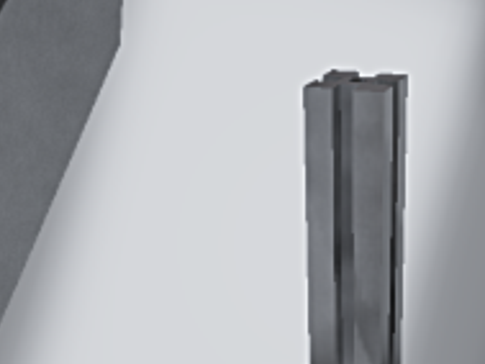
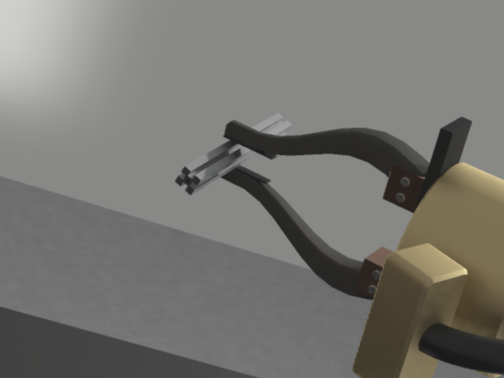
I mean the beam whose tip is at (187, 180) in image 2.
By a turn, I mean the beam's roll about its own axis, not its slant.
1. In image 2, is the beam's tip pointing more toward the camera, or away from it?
Toward
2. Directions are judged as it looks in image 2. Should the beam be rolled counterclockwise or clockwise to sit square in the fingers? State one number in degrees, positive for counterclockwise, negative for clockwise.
+20
